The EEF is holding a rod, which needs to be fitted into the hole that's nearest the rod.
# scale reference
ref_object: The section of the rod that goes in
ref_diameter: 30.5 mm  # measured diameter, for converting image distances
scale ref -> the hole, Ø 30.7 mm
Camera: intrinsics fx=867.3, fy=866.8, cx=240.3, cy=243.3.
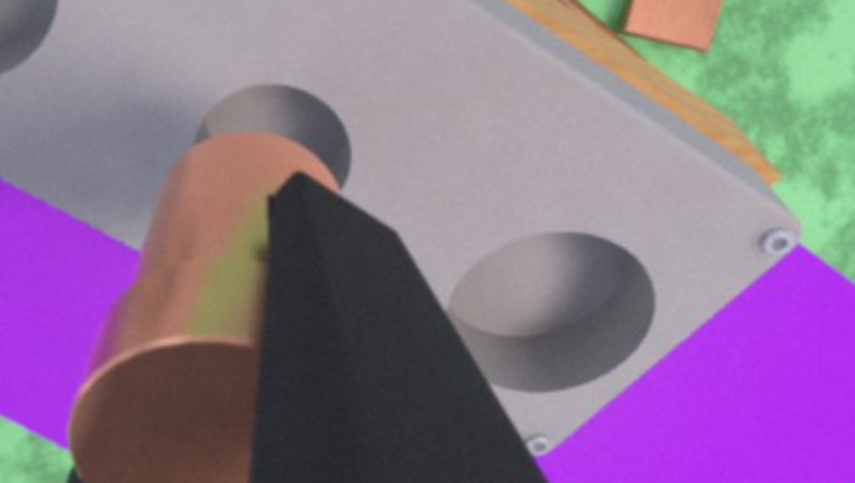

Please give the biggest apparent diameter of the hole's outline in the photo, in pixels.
158
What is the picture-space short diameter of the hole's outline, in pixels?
140
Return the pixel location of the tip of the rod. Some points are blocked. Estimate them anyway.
(251, 209)
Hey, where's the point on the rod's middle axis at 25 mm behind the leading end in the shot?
(238, 299)
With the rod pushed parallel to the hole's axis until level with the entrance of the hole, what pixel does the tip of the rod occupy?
(260, 138)
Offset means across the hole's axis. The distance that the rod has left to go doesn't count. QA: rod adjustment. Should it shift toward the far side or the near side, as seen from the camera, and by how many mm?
Far side, 4 mm
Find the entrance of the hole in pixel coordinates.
(271, 158)
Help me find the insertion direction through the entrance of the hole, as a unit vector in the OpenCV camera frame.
[0.08, -0.55, 0.83]
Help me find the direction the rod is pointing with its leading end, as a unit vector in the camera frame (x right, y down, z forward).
[0.08, -0.54, 0.84]
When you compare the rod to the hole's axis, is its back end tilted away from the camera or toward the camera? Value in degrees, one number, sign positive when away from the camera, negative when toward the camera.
0
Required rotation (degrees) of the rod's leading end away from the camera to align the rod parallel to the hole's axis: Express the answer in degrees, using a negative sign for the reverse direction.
0
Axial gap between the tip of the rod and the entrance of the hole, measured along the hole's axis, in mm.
27 mm
